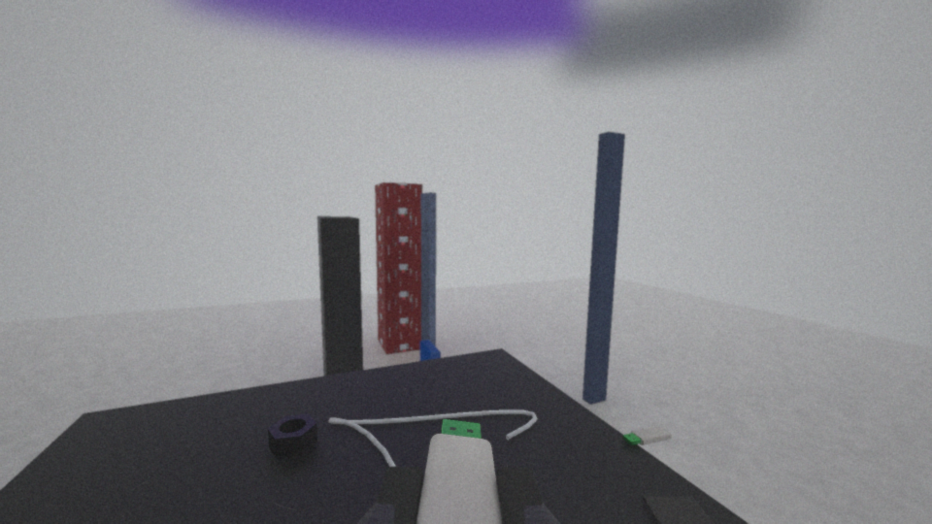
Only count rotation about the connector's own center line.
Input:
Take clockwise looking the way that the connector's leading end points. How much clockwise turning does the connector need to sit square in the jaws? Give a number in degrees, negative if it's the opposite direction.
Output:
-6.8
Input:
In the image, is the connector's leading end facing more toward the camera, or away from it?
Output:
away
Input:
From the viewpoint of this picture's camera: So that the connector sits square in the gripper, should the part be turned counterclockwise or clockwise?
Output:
counterclockwise
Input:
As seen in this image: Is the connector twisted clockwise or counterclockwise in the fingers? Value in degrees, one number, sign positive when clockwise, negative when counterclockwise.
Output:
6.8
